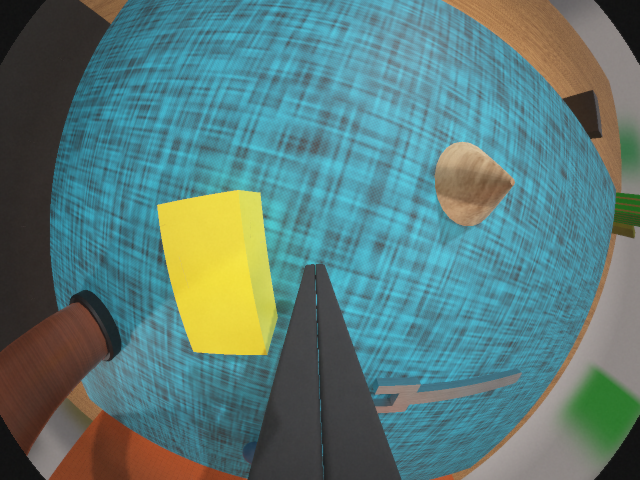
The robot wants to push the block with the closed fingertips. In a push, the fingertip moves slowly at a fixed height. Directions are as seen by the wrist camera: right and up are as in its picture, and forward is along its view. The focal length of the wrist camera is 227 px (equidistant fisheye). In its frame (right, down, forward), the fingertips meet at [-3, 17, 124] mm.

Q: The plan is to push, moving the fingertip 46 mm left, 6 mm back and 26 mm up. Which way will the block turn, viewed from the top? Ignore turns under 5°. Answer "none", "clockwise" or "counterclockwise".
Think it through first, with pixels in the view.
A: The push goes from [315, 270] to [231, 222].
In the view, it goes mostly left.
The center of mass is at [223, 271]. Projected to the push's height, it's at [215, 277].
The push's line passes above the center of mass.
Pushing left, above the center of mass, turns it counterclockwise.
Answer: counterclockwise
